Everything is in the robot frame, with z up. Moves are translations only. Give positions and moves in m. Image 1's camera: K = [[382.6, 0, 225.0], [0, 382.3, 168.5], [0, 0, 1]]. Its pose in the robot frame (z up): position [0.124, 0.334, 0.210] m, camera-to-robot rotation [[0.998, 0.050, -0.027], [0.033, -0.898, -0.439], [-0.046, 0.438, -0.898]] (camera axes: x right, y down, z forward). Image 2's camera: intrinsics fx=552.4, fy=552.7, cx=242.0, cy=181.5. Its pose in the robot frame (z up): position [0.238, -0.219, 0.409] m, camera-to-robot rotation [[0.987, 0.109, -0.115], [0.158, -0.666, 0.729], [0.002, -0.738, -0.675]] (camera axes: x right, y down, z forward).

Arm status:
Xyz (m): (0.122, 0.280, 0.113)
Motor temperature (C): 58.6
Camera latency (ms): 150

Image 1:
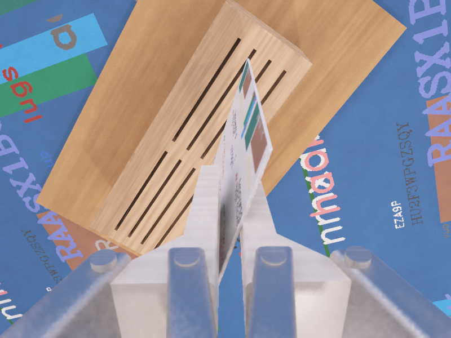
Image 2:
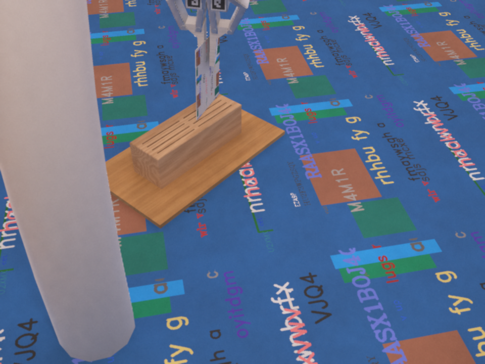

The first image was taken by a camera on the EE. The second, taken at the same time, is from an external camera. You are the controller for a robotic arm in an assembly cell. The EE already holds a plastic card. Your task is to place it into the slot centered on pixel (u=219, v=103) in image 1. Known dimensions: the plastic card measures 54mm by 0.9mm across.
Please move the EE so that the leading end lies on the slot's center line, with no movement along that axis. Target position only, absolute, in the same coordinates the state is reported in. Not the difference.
(0.118, 0.285, 0.113)
